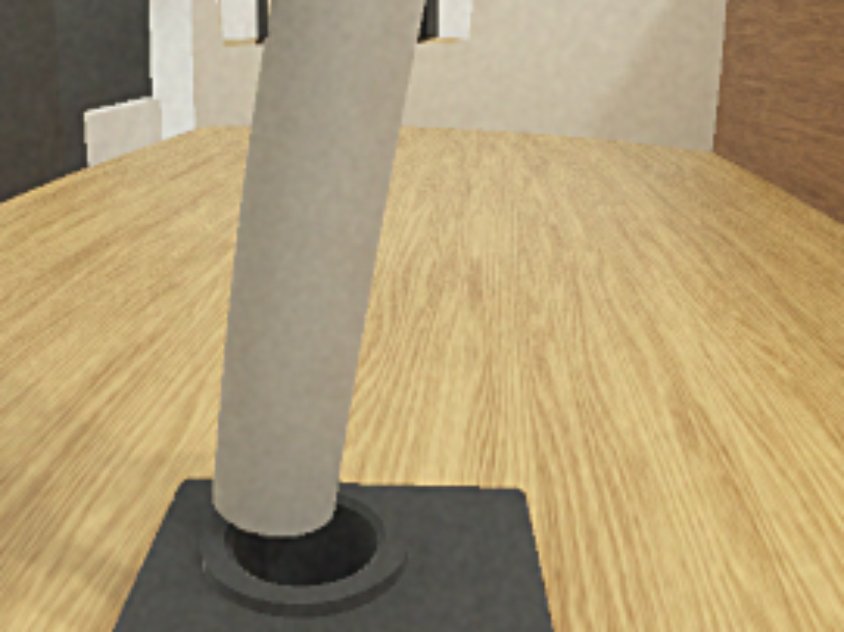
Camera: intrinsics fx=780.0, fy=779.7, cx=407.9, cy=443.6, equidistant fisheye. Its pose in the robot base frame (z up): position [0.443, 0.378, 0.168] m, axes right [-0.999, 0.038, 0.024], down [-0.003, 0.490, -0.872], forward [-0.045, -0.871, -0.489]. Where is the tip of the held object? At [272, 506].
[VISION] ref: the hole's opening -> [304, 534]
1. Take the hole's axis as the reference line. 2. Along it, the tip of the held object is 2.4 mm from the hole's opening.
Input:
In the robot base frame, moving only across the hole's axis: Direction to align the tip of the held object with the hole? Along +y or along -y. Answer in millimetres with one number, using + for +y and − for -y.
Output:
8.7

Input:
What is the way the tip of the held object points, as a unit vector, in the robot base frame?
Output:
[0.16, 0.03, -0.99]

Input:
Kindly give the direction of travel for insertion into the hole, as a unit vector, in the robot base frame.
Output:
[0.00, 0.00, -1.00]

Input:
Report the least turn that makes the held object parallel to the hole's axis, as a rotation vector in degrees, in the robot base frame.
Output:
[-2, 9, 0]

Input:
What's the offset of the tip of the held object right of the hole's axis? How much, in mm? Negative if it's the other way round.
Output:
-7.6

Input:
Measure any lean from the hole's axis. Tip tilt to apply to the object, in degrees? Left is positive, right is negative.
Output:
-9°

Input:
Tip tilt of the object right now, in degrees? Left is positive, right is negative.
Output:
+9°

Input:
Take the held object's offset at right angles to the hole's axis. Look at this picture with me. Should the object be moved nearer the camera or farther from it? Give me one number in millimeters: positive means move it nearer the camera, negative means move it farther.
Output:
+9.8 mm

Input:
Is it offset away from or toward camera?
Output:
Away
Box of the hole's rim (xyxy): [231, 494, 377, 580]
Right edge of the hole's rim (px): [377, 529]
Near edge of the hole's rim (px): [309, 580]
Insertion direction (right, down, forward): [-0.02, 0.87, 0.49]
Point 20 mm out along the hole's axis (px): [300, 466]
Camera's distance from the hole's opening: 19.7 cm
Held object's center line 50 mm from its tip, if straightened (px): [260, 324]
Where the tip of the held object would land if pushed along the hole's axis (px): [273, 514]
